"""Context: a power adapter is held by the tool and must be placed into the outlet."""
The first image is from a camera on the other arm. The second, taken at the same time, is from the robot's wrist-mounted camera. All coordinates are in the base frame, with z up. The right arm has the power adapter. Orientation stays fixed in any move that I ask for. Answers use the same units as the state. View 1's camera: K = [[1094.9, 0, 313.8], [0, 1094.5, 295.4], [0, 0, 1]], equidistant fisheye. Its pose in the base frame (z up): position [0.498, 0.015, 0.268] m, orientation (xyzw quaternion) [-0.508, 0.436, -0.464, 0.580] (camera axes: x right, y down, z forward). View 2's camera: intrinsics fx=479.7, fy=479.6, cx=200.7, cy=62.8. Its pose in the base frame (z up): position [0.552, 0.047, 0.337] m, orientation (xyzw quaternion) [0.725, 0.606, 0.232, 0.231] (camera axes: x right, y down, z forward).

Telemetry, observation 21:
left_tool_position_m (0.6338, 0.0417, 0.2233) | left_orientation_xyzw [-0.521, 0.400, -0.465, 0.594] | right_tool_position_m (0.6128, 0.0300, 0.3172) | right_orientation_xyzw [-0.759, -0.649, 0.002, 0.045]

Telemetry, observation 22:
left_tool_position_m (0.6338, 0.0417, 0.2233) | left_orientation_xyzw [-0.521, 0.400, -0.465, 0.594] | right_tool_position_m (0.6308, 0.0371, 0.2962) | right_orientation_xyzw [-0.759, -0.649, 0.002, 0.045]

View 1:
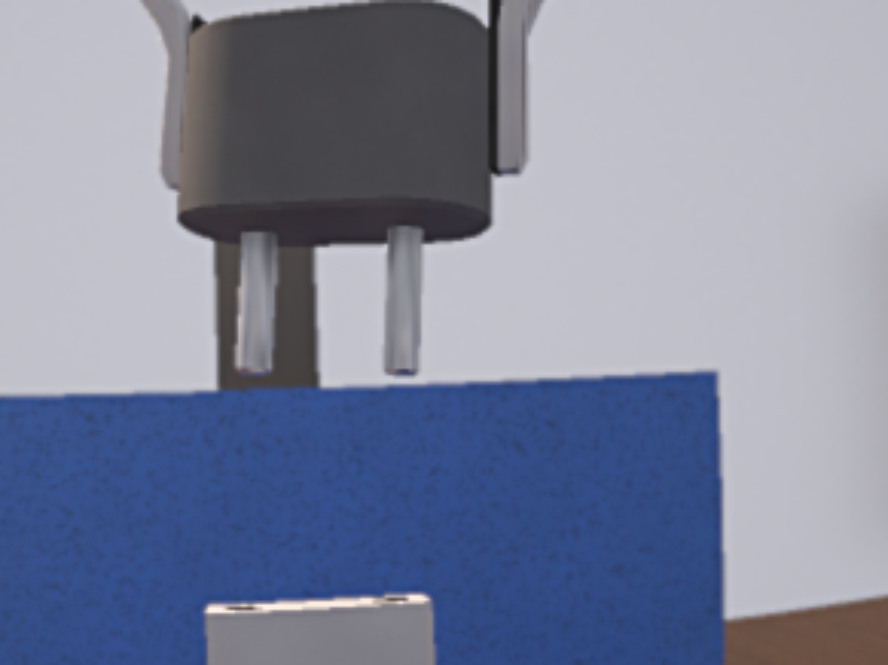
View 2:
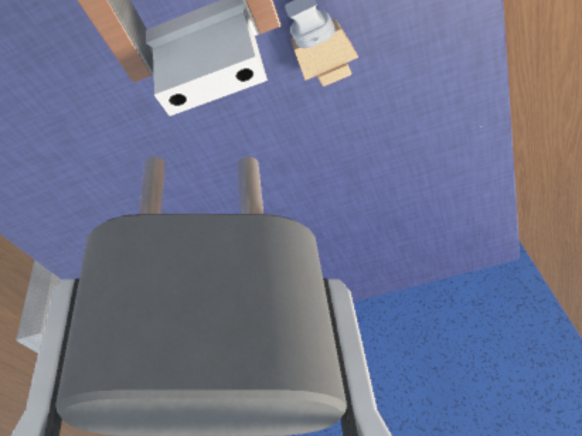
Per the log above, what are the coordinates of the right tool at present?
(0.6308, 0.0371, 0.2962)
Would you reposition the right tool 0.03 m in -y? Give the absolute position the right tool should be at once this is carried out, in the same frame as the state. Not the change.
(0.6308, 0.0071, 0.2962)
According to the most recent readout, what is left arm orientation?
[-0.521, 0.400, -0.465, 0.594]
